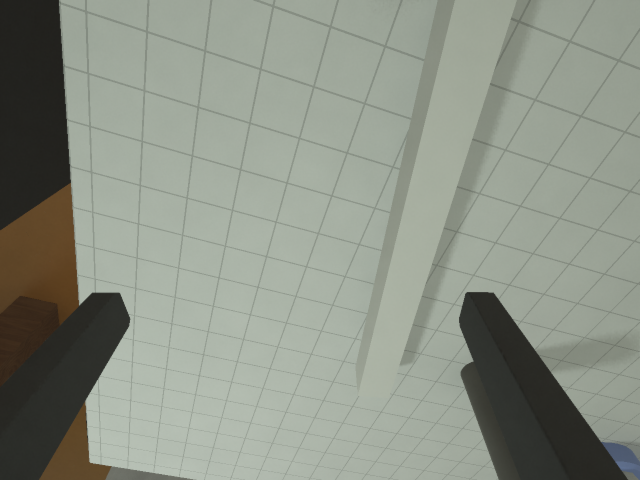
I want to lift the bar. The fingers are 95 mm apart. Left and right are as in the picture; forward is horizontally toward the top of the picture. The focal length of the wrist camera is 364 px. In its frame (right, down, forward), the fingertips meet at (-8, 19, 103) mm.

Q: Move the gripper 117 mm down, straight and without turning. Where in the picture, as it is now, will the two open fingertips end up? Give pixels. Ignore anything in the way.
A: (223, 161) and (395, 160)

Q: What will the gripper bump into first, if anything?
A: The bar

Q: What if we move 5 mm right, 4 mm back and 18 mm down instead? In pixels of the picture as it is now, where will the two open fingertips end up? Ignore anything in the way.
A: (168, 279) and (457, 278)

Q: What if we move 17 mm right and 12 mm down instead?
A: (196, 281) and (504, 280)

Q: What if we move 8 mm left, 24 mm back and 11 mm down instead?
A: (136, 335) and (412, 336)

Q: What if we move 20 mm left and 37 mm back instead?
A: (96, 387) and (377, 388)
